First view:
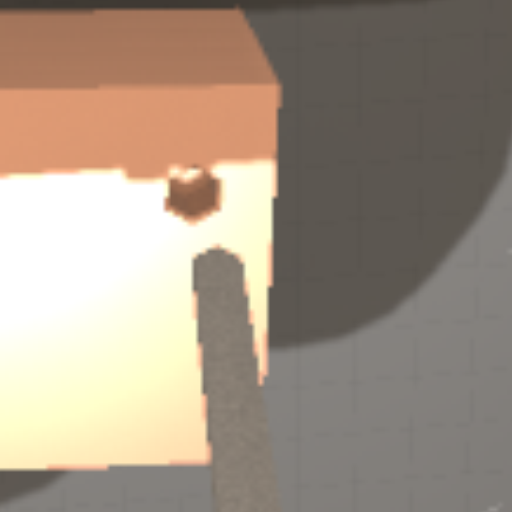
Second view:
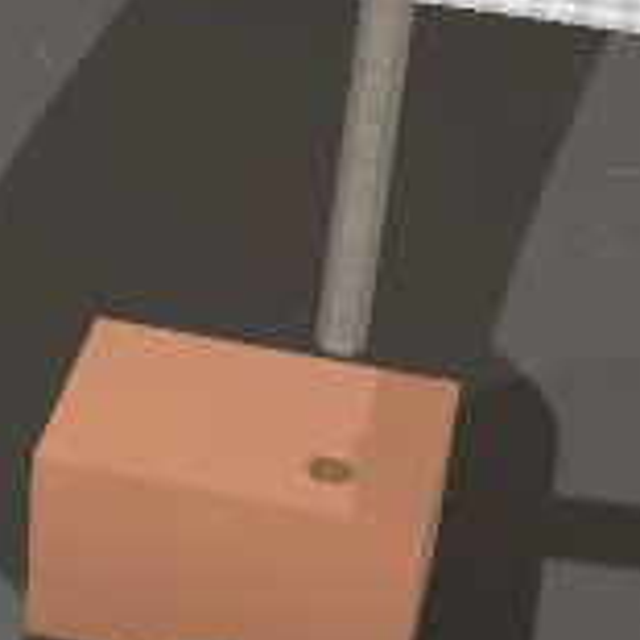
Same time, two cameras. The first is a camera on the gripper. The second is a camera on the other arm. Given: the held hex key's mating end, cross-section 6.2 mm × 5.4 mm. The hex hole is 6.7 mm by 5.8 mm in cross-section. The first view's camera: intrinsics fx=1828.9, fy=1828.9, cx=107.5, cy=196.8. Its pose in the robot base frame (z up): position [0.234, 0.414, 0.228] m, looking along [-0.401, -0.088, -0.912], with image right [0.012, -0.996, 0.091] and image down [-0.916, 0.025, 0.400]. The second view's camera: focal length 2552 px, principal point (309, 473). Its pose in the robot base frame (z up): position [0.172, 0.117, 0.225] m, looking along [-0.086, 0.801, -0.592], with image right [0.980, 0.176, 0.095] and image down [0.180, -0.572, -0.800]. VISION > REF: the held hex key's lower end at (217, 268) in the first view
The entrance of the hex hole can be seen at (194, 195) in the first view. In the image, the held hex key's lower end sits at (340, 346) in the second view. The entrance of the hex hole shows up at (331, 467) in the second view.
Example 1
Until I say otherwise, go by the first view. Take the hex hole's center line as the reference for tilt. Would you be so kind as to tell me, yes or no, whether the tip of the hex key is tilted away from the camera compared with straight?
Yes

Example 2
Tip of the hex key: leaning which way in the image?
Right

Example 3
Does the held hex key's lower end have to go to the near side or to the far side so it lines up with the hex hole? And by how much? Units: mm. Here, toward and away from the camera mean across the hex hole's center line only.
Near side, 0.7 mm
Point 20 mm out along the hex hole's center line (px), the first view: (218, 267)
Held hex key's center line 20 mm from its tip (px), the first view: (227, 354)
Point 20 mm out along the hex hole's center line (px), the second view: (347, 338)
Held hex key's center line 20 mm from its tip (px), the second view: (360, 201)
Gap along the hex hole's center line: 18.7 mm
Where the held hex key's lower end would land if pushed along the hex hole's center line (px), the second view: (325, 466)
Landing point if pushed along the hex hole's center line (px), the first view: (194, 200)

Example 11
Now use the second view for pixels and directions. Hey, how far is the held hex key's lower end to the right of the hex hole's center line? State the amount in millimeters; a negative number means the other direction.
-0.7
